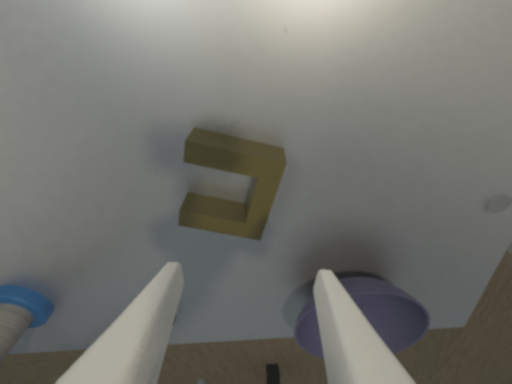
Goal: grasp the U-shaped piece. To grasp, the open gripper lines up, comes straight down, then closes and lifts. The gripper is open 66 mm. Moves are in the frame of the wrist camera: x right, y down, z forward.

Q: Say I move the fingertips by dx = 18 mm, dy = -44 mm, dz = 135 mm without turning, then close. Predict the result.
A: It's held firmly, and lifts cleanly.

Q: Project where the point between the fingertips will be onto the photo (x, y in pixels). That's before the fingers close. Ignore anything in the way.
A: (269, 189)

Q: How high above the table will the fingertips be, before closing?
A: 14 mm
